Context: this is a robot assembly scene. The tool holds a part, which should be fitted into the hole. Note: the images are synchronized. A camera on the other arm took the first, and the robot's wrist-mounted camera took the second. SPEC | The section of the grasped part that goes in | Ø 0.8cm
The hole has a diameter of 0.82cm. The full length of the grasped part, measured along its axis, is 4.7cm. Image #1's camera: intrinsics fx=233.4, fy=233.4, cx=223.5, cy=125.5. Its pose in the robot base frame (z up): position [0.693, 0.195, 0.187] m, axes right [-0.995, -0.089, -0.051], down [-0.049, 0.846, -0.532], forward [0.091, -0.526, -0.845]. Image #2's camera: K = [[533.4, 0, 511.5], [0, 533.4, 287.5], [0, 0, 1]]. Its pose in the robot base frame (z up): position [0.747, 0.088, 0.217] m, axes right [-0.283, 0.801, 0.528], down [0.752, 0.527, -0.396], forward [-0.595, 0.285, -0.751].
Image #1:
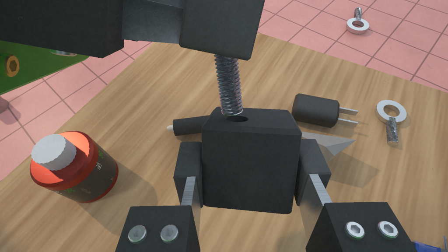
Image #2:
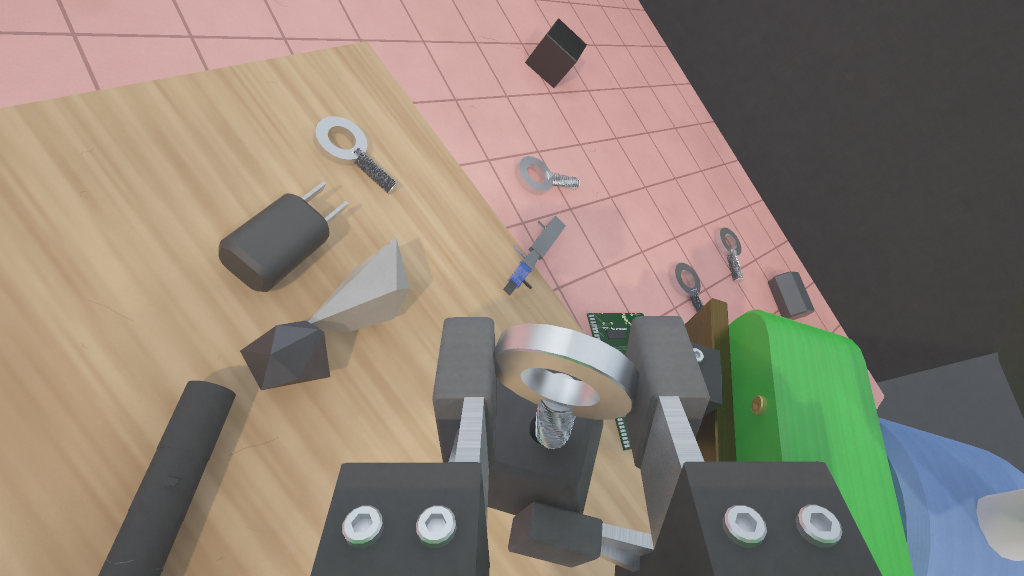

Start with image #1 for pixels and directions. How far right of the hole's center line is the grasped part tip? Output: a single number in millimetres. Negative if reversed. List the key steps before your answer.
Tip at x=232, y=112, hole at x=237, y=118
Gap along the axis ≈ 2.9 mm
Pushed straight in, it lands at x=232, y=120
Its miss has a component of 5.3 px left
Scale that way ≈ 2.73 px/mm
Offset = 5.3 / 2.73 = 1.9 mm
=> -1.9
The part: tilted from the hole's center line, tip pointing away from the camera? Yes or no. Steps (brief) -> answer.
If it were straight, the part would be seen about 75° from end-on
It's seen about 68° from end-on
Its rear end leans 75 - 68 = 7° toward the camera, so its tip points away from the camera
=> Yes
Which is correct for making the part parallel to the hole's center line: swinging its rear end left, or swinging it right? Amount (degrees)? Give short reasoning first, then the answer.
Tip at x=232, y=112
10 mm back along its center line: x=229, y=85
If it were straight, that would be at x=233, y=84
The difference has a component of 3.8 px left
At about 2.91 px/mm, that's 3.8 / 2.91 = 1.3 mm
Its rear end leans asin(1.3 / 10) = 7° that way, so its tip points right
=> Right, 7°
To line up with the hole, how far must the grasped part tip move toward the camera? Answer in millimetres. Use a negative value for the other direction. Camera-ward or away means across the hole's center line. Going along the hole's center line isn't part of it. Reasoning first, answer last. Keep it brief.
Image #1: tip at x=232, y=112, hole at x=237, y=118
Image #2: tip at x=552, y=432, hole at x=546, y=428
Let g be the gap along the axis, d the offset away from image #1's camera, and s the offset to the right in image #1
s ≈ -1.9 mm
In image #1 it looks 2.3 mm out along the axis: 0.96 g + 0.28 d = 2.3
In image #2 it looks 1.2 mm across the axis (right is positive): -0.95 d + 0.31 s = 1.2
Solving: g = 2.9 mm, d = -1.9 mm
=> -1.9
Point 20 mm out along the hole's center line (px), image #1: x=239, y=62
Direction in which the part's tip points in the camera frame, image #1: [0.12, 0.90, 0.42]
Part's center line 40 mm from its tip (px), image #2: x=565, y=361
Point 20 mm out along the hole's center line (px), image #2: x=541, y=385
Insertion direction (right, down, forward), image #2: [0.11, 0.64, 0.76]
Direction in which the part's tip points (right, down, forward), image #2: [0.01, 0.52, 0.86]
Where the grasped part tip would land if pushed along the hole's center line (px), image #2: x=553, y=437
